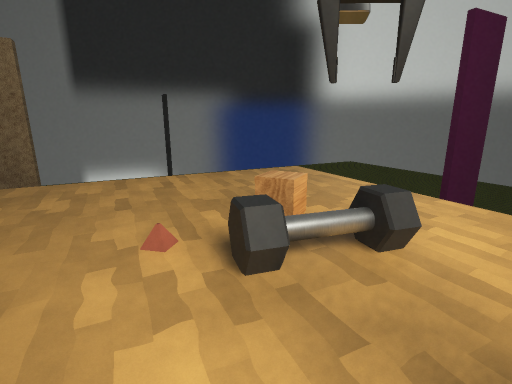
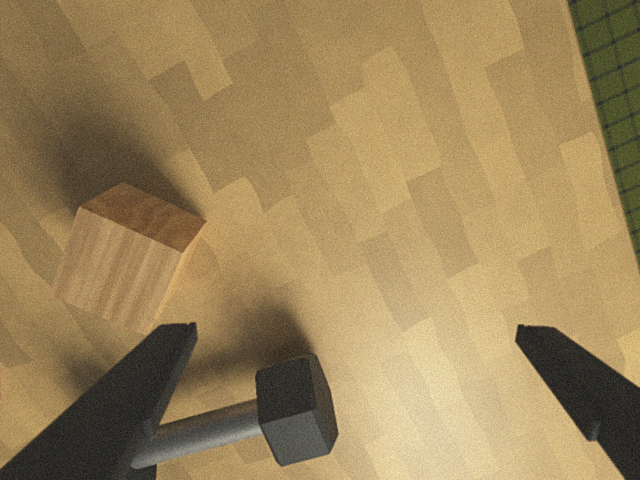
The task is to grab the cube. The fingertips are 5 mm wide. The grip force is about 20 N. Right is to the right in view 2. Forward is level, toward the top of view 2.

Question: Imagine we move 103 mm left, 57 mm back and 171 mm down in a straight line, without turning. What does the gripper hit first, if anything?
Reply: The cube
